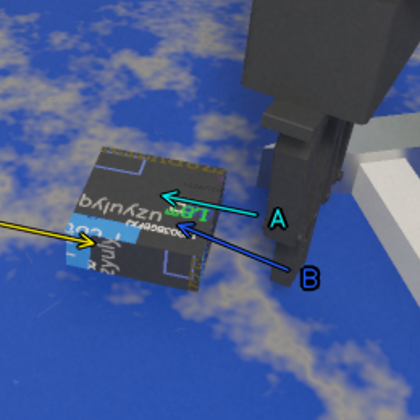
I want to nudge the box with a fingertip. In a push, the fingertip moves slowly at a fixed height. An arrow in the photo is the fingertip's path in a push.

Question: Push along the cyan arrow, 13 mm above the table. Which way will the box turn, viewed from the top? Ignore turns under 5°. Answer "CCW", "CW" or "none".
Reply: CCW

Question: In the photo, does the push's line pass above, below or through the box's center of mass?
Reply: Above it

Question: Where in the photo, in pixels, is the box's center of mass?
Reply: (148, 216)

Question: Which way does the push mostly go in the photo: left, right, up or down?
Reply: left

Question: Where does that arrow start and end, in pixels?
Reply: From (256, 214) to (163, 195)
